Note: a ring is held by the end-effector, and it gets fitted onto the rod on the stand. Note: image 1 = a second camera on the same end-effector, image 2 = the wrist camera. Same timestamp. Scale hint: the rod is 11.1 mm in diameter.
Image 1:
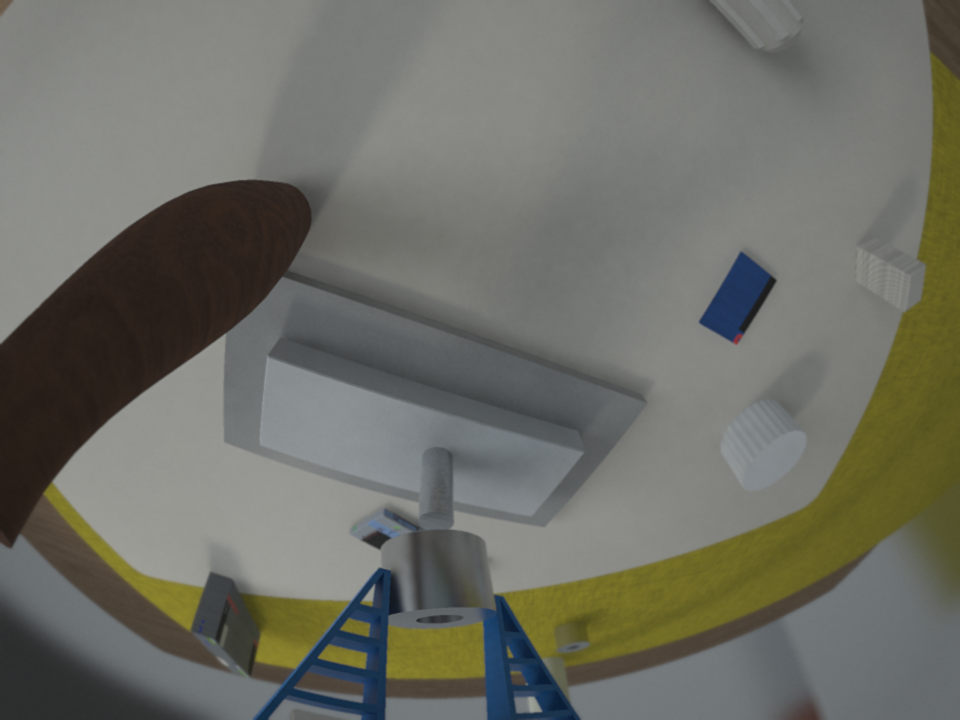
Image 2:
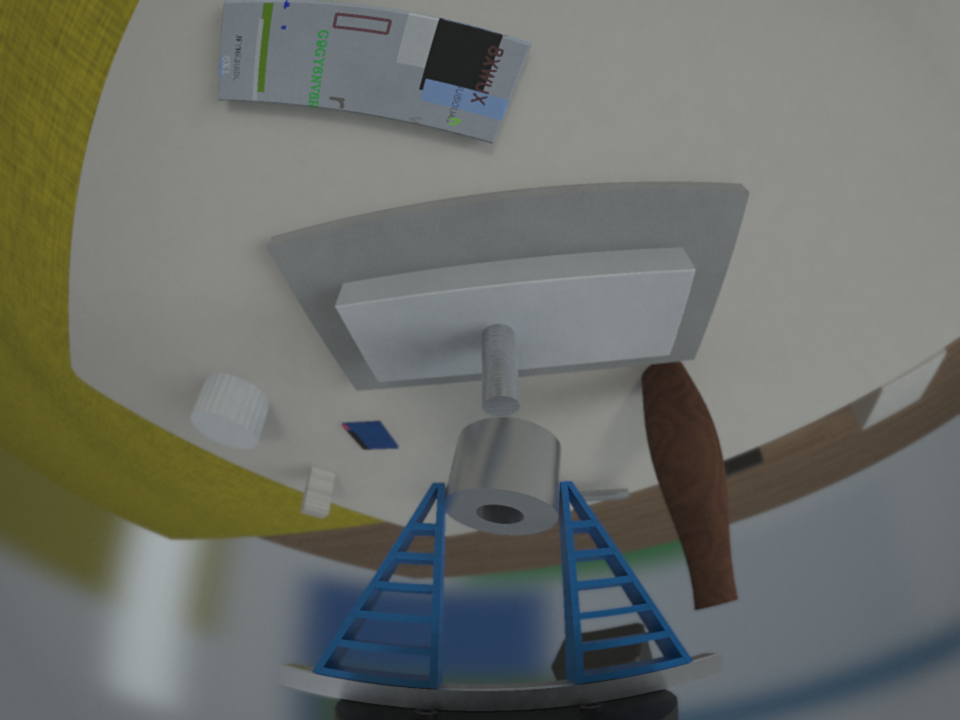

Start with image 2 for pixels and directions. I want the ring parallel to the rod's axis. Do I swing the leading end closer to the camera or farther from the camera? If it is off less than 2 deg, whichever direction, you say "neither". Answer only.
Closer

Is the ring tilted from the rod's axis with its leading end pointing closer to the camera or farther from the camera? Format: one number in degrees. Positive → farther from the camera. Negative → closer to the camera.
7.3

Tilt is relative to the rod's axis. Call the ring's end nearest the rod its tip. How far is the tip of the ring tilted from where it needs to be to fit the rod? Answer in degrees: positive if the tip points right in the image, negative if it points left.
+8.5°

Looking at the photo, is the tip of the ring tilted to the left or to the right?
To the right.

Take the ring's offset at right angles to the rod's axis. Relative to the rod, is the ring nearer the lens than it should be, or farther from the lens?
Farther
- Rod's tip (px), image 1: (435, 522)
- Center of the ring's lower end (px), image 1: (433, 549)
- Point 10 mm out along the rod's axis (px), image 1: (435, 549)
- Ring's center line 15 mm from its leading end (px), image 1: (438, 600)
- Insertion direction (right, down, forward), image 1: [-0.06, -0.53, 0.85]
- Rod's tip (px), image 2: (500, 406)
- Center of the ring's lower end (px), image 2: (509, 448)
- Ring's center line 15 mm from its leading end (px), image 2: (502, 495)
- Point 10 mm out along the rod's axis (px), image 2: (502, 437)
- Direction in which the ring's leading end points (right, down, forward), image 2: [0.16, -0.70, 0.70]
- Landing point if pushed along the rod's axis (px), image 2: (507, 411)
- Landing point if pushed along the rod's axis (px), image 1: (434, 515)
